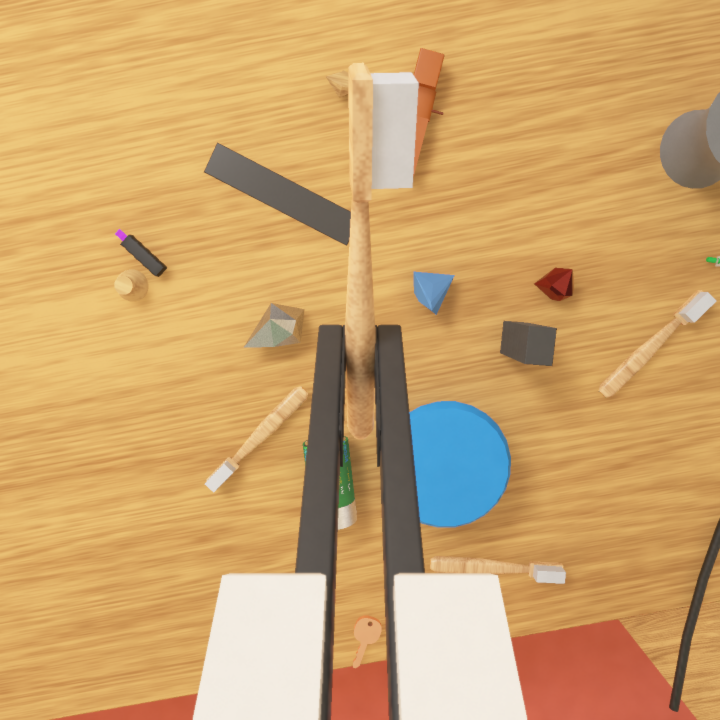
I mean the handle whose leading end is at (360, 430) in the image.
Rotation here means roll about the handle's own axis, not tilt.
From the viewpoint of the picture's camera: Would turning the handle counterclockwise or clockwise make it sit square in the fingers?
clockwise
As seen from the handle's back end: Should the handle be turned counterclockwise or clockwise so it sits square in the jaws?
clockwise
